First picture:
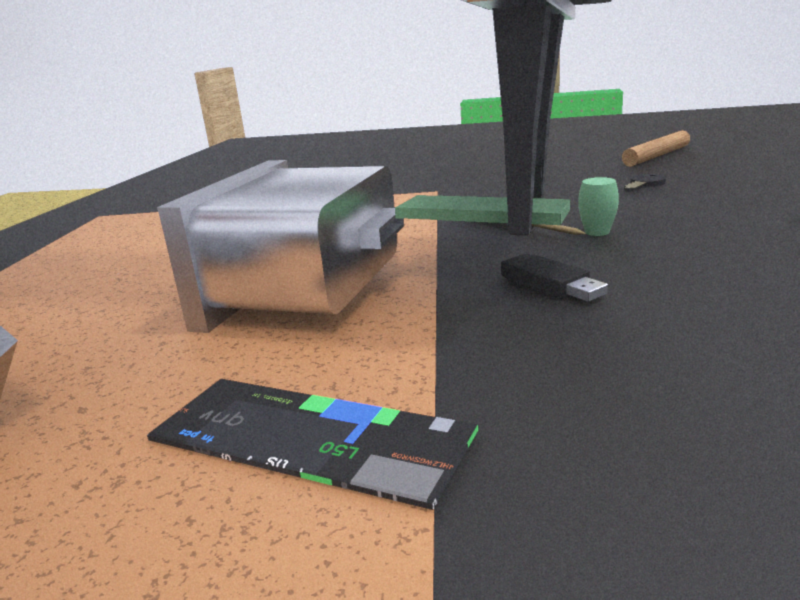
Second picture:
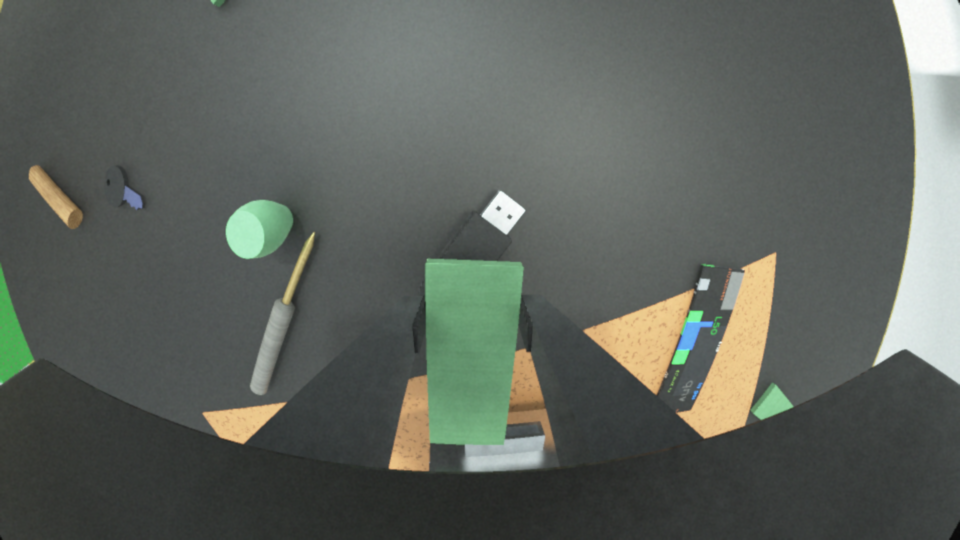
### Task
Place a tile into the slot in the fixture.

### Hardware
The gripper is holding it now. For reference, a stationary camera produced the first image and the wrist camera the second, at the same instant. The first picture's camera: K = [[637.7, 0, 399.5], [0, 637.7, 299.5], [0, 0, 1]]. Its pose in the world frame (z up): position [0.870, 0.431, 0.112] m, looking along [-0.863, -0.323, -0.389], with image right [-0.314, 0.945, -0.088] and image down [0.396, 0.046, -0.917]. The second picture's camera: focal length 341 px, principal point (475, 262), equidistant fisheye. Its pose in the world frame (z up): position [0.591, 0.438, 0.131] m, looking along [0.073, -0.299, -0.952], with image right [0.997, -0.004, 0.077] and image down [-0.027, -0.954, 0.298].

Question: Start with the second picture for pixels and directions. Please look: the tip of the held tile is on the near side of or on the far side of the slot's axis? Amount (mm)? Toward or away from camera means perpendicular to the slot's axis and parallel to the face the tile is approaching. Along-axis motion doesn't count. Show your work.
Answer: The second picture: tip at (466, 440), slot at (504, 431)
The first picture: tip at (406, 206), slot at (392, 227)
Let g be the gap along the axis, d the offset away from the second picture's camera, and s the offset to the right in the second picture
s ≈ -14.9 mm
In the second picture it looks -4.5 mm out along the axis: 0.7 g + 0.71 d + 0.05 s = -4.5
In the first picture it looks -10.0 mm across the axis (down is positive): 0.98 d + 0.19 s = -10.0
Solving: g = 2.1 mm, d = -7.3 mm
=> Near side, 7.3 mm

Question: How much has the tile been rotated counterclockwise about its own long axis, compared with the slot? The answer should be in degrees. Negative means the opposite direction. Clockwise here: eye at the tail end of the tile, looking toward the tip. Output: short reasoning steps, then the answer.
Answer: Across its tip, its midline runs from (430, 438) to (503, 440)
Matched to the slot, that would run from (430, 440) to (503, 439)
So it's rolled about 4° clockwise
=> -4

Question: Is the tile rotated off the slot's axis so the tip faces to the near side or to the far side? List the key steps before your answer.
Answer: If it were straight, the tile would be seen about 43° from end-on
It's seen about 44° from end-on
Its tail end leans 44 - 43 = 1° to the far side, so its tip points to the near side
=> Near side

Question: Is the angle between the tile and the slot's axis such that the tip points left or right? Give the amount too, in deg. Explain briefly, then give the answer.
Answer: Tip at (466, 440)
50 mm back along its center line: (471, 330)
If it were straight, that would be at (464, 332)
The difference has a component of 7.2 px right
At about 3.13 px/mm, that's 7.2 / 3.13 = 2.3 mm
Its tail end leans asin(2.3 / 50) = 3° that way, so its tip points left
=> Left, 3°
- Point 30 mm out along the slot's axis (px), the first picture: (457, 228)
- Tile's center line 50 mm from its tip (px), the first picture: (512, 209)
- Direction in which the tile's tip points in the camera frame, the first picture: [-0.93, -0.09, 0.36]
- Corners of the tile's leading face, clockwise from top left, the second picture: (431, 434), (502, 436), (503, 445), (429, 443)
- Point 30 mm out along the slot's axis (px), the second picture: (507, 375)
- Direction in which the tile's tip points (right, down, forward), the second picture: [-0.04, 0.96, 0.27]
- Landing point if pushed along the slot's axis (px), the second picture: (467, 443)
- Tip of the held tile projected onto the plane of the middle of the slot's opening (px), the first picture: (402, 206)
